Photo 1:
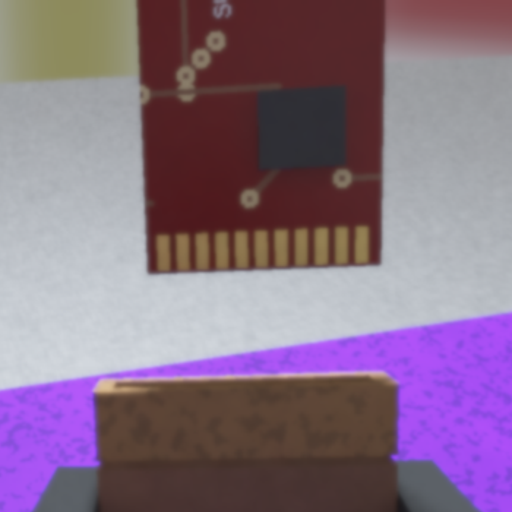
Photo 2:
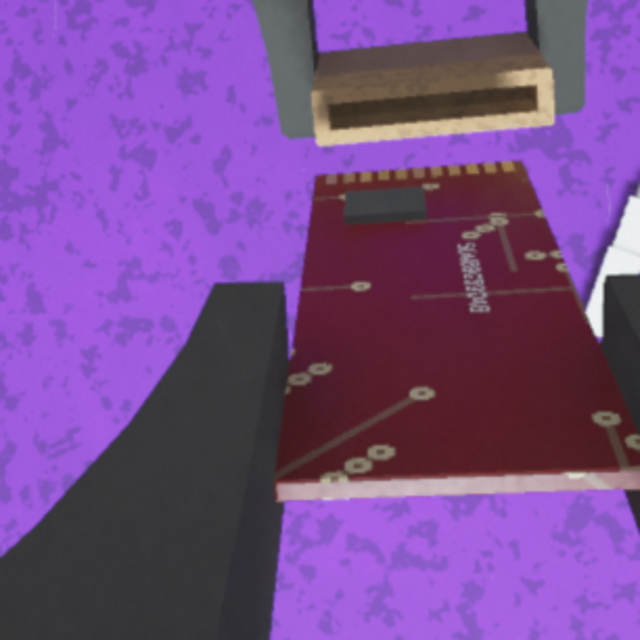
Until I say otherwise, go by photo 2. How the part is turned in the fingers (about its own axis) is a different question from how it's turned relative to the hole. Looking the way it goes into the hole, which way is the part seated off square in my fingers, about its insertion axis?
Counterclockwise
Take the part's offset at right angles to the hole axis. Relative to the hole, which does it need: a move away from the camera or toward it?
toward
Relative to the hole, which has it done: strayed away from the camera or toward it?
away
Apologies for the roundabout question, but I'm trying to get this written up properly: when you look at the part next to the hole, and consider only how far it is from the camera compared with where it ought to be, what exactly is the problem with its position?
It's too far from the camera
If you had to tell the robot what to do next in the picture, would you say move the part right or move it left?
I'd say move it right.
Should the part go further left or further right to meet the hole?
right
